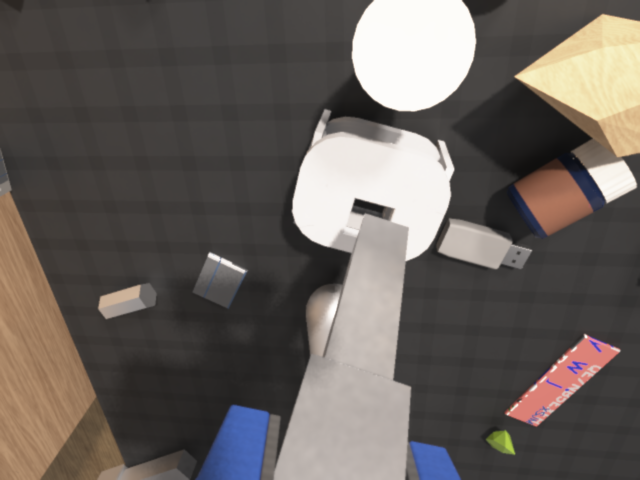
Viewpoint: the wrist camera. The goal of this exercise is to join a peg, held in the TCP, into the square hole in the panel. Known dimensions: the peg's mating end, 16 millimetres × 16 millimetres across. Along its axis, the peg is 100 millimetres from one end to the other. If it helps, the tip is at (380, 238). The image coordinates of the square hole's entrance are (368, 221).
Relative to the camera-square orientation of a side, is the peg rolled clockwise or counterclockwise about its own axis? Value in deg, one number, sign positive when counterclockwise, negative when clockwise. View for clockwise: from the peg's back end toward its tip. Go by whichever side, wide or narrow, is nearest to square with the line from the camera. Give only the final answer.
-7.7
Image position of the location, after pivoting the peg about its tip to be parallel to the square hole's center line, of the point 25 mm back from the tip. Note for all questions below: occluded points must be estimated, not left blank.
(379, 278)
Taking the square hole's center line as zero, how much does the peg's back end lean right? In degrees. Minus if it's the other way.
-5.6
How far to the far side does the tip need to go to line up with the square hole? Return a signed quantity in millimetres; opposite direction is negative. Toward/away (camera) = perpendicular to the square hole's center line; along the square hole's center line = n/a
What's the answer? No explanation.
8.8
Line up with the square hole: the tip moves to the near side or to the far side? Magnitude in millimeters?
8.8 mm to the far side
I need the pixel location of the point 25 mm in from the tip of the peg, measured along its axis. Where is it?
(371, 280)
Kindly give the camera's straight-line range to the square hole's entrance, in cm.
19.3 cm
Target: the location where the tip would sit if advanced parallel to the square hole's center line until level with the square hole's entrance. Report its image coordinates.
(380, 202)
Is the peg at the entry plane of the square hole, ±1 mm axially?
No
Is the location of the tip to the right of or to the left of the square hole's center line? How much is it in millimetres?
4.6 mm right
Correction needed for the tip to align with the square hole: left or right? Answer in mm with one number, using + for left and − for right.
4.6
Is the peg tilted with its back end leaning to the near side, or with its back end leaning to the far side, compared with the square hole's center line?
Far side
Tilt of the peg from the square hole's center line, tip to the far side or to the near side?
Near side
